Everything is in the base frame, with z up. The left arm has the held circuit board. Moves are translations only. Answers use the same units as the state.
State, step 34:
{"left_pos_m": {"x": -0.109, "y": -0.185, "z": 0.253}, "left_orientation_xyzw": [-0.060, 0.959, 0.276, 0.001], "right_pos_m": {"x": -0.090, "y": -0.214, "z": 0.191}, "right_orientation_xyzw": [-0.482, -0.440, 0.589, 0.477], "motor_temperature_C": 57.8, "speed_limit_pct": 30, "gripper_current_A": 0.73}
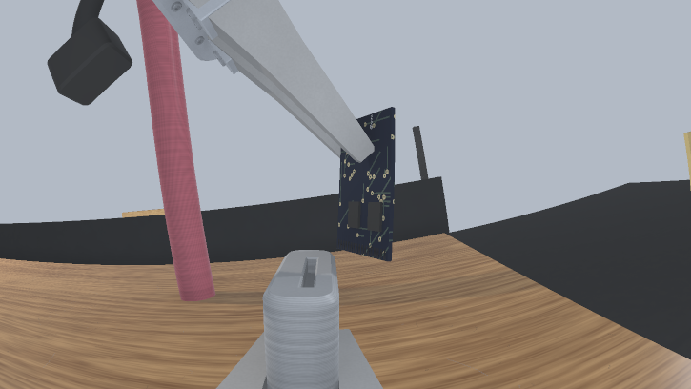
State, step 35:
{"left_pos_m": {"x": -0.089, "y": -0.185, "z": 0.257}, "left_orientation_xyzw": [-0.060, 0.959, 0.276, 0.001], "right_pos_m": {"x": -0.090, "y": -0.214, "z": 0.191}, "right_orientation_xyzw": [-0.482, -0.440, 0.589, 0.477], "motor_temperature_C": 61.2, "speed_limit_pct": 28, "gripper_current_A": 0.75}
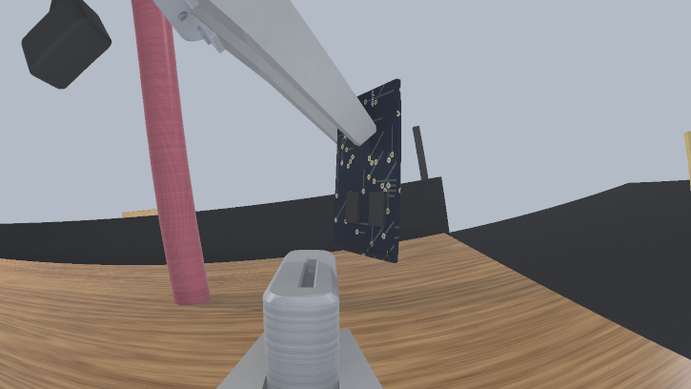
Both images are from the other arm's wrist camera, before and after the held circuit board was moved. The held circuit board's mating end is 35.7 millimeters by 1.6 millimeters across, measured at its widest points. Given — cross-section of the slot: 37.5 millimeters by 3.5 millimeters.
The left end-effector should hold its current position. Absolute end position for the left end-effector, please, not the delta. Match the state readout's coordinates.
{"x": -0.089, "y": -0.185, "z": 0.257}
